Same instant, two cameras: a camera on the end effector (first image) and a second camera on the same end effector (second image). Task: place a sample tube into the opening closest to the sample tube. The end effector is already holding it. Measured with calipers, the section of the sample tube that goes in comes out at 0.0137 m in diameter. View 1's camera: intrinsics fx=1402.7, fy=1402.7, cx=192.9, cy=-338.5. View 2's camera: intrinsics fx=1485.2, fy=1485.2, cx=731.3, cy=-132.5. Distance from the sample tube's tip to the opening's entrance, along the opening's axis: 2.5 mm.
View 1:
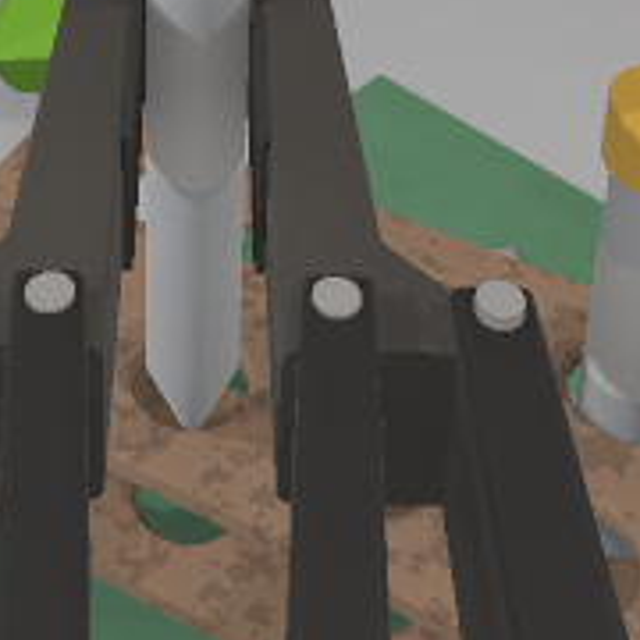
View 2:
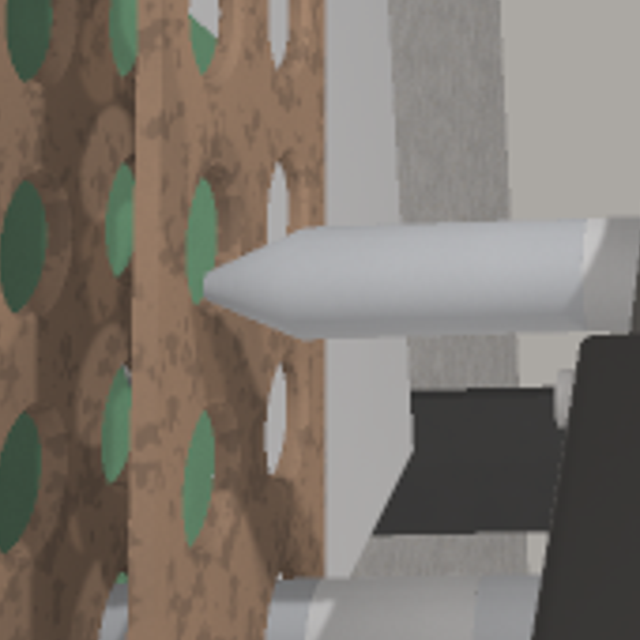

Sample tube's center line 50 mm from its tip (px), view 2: (602, 273)
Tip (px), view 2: (207, 285)
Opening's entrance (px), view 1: (192, 376)
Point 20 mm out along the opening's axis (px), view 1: (194, 276)
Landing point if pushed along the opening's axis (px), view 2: (188, 286)
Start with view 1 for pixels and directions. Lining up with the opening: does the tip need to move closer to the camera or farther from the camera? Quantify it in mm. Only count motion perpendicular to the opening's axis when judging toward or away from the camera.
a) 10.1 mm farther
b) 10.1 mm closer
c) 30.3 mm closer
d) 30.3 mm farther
a
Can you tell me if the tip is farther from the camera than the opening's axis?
No
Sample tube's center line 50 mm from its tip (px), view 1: (195, 144)
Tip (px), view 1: (191, 419)
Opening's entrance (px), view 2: (215, 240)
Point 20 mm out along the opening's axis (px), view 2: (365, 236)
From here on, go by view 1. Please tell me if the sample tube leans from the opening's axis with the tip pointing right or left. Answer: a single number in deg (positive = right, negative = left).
0
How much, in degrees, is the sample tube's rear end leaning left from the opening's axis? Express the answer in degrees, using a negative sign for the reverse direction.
0
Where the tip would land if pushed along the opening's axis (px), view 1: (191, 432)
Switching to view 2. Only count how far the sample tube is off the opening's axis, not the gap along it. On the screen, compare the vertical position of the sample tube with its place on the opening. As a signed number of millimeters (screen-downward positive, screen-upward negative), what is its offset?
+5.7 mm
